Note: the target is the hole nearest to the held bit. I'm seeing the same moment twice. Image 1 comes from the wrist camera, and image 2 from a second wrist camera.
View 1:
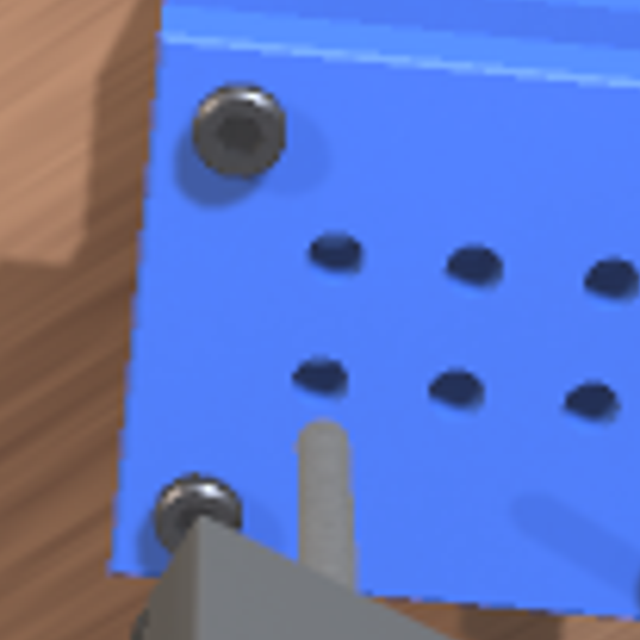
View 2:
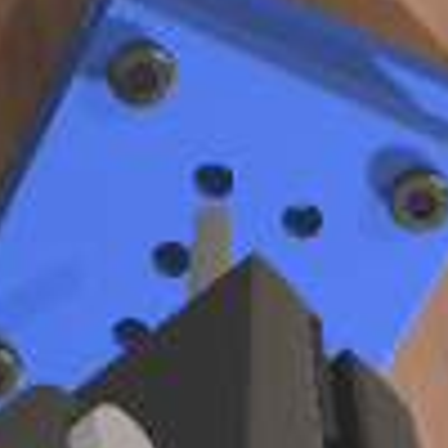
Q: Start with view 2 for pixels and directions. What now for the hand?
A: It's lined up and straight, so guide it straight in.
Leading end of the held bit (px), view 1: [322, 439]
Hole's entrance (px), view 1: [320, 382]
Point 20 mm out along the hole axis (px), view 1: [327, 544]
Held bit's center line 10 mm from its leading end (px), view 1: [326, 523]
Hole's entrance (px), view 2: [213, 181]
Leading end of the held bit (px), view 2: [211, 221]
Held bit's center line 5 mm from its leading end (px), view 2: [210, 249]
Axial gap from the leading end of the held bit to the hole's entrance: 7.6 mm
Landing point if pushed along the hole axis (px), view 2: [213, 181]
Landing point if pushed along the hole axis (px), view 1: [320, 382]
